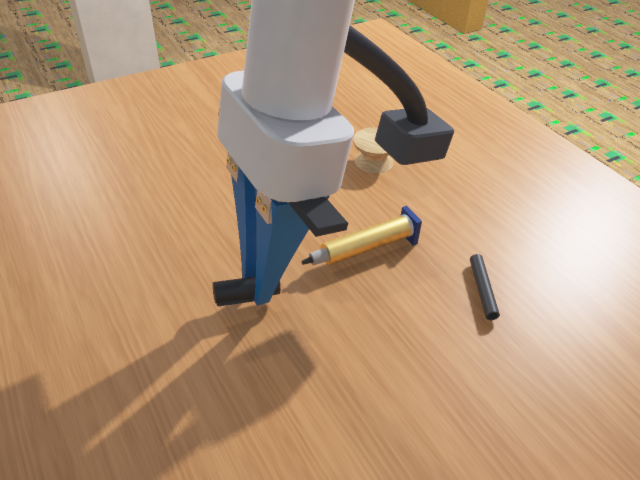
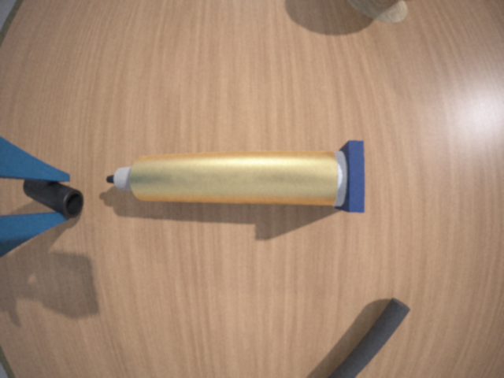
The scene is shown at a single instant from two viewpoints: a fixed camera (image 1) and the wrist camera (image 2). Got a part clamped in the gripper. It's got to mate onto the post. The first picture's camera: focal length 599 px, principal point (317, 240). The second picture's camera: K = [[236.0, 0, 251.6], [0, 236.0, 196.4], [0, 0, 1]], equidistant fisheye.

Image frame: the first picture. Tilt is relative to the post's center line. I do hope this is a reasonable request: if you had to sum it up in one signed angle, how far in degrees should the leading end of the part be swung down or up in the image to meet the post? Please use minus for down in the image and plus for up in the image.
+12.1°
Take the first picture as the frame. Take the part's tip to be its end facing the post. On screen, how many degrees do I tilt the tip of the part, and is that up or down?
12.1°, up
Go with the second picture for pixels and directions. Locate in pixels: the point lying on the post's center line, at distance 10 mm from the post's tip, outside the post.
(94, 179)
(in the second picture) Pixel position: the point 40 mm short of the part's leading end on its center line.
(36, 187)
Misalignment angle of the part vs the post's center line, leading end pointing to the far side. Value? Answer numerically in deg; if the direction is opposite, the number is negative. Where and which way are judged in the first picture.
-5.0
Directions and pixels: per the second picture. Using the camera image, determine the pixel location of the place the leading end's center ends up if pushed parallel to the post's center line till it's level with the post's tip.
(106, 206)
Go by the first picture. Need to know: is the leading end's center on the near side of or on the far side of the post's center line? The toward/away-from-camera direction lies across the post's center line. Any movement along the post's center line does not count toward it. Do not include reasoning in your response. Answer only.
Near side
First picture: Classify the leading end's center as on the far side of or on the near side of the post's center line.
Near side
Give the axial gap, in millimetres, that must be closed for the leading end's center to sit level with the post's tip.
25 mm
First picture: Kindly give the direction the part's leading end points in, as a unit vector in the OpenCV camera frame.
[0.96, -0.11, 0.27]
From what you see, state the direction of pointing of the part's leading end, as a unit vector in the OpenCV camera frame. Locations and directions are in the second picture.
[0.97, 0.23, -0.10]
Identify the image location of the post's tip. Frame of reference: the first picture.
(302, 262)
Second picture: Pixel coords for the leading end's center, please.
(74, 204)
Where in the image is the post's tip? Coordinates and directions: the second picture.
(108, 179)
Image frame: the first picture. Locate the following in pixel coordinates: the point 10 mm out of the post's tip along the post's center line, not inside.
(290, 267)
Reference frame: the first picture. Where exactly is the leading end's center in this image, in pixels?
(278, 283)
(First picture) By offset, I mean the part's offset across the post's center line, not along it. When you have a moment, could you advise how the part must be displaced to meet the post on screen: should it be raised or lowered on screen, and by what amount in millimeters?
Raised, 9 mm
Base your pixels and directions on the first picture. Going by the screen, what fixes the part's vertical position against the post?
Bring it higher
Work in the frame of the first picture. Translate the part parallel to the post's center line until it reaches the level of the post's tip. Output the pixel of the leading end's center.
(309, 272)
